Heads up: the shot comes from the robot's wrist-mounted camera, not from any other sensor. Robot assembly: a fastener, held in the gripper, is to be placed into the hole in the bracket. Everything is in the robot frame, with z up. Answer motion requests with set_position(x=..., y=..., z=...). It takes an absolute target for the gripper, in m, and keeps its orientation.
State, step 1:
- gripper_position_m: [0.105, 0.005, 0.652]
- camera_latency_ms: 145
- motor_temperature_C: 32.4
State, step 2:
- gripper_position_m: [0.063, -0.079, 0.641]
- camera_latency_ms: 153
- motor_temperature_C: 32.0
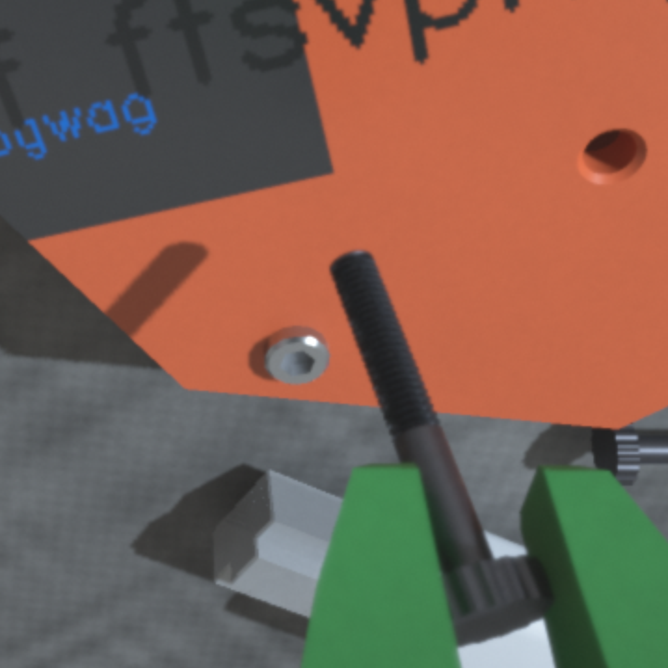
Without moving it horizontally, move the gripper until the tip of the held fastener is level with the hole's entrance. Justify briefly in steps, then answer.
Now at [0.063, -0.079, 0.641]
Move by [0.000, 0.000, -0.010]
x: 0.063 + 0.000 = 0.063
y: -0.079 + 0.000 = -0.079
z: 0.641 - 0.010 = 0.631
Answer: set_position(x=0.063, y=-0.079, z=0.631)
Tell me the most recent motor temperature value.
32.0 C
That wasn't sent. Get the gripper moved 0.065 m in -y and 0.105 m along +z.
set_position(x=0.063, y=-0.144, z=0.746)
